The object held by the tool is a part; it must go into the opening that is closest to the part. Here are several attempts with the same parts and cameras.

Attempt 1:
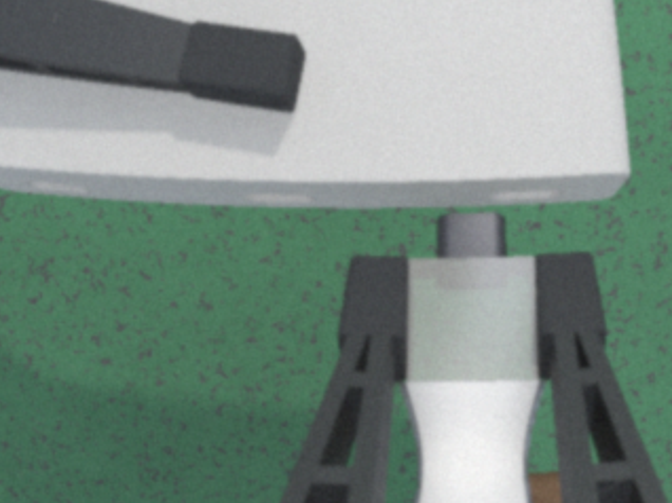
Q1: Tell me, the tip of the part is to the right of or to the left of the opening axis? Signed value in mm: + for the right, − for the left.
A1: -9

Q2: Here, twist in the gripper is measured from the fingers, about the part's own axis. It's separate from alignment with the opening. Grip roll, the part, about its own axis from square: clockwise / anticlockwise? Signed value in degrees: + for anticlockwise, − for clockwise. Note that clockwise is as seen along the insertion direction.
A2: 0

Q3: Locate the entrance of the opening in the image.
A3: [525, 195]

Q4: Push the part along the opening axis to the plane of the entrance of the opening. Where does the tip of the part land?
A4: [470, 187]

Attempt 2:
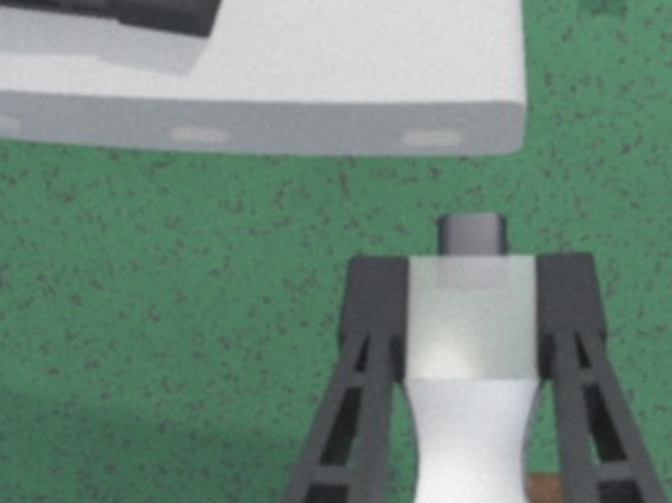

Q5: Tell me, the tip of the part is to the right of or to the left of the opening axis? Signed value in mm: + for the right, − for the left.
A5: +7

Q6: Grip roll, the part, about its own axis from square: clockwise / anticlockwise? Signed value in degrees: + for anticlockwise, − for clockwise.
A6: 0

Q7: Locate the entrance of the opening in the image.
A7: [431, 137]

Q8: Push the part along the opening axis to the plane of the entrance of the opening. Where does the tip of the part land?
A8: [471, 123]

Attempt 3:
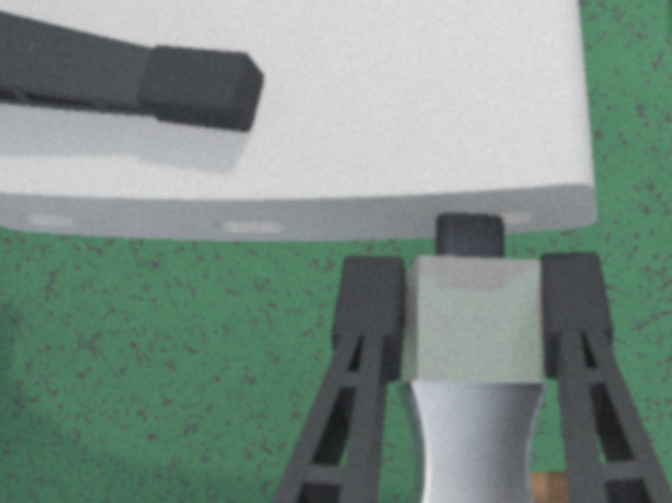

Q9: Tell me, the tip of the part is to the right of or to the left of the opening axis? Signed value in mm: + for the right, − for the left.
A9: -4

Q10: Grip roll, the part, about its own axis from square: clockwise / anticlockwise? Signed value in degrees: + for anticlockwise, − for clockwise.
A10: -14

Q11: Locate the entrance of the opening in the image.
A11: [496, 219]

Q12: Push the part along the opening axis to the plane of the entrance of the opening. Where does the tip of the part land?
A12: [469, 216]

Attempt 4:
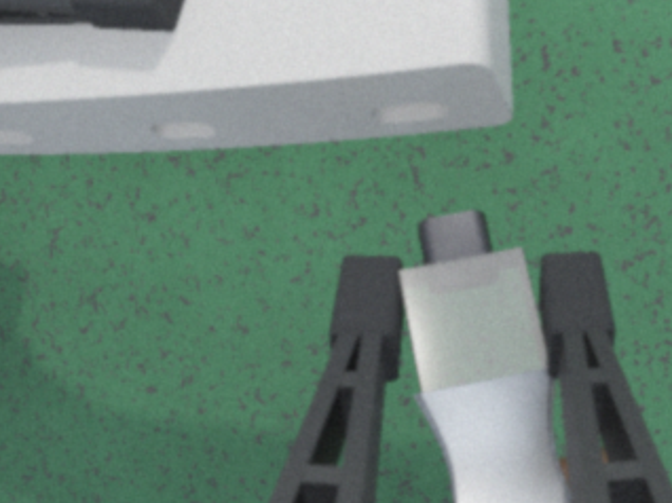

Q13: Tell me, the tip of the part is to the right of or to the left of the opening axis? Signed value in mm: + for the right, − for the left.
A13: +7

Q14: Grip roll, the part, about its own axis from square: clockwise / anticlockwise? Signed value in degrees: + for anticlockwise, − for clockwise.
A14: 0

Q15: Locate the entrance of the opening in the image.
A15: [410, 112]

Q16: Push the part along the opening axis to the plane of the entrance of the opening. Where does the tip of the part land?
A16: [450, 123]

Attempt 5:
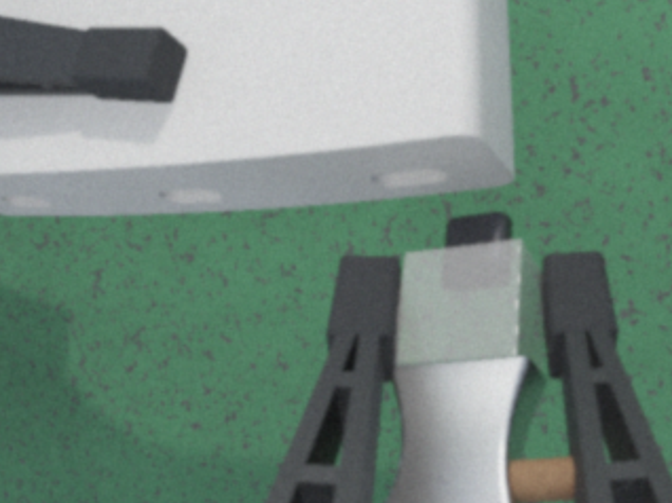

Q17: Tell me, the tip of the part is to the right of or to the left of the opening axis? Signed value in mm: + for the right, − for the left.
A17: +12

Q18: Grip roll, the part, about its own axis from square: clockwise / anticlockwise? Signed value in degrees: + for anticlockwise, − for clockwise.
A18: +19

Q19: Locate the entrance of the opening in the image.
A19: [409, 178]

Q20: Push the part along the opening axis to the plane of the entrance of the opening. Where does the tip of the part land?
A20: [478, 186]

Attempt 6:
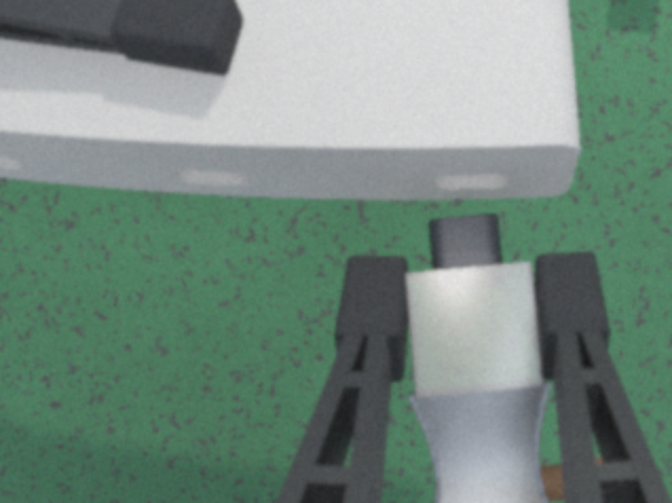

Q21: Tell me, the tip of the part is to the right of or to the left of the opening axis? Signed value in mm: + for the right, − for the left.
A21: -2

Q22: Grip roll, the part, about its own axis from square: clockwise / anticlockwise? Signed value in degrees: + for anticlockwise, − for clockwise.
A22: 0

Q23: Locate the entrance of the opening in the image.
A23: [472, 181]

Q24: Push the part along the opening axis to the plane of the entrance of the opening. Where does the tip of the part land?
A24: [462, 183]

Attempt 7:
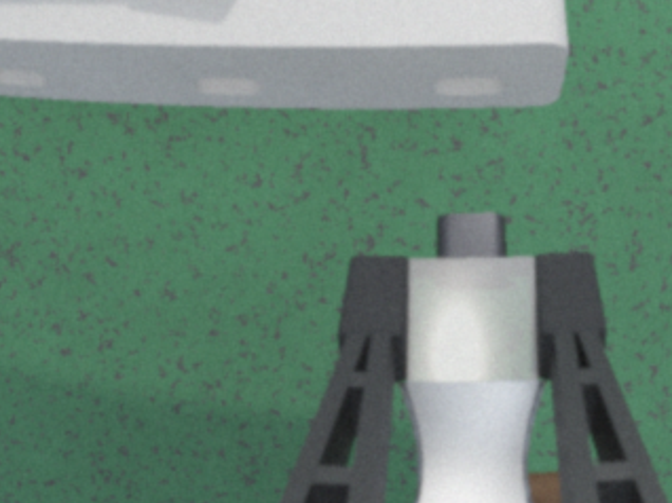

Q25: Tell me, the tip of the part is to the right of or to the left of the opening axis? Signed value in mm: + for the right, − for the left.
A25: 0

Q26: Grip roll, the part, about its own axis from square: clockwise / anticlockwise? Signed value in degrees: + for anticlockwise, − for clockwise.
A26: 0

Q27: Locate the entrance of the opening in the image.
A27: [469, 86]

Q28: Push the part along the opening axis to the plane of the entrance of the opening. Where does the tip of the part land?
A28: [469, 86]

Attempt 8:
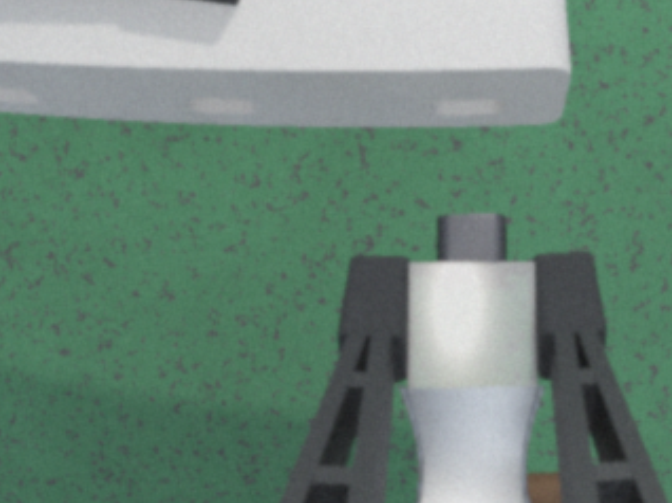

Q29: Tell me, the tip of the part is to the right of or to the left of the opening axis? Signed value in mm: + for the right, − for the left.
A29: 0

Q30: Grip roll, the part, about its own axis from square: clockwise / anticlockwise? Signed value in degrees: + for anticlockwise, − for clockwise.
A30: 0

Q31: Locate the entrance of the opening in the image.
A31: [469, 107]

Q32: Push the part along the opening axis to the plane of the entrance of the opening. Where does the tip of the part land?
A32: [469, 107]
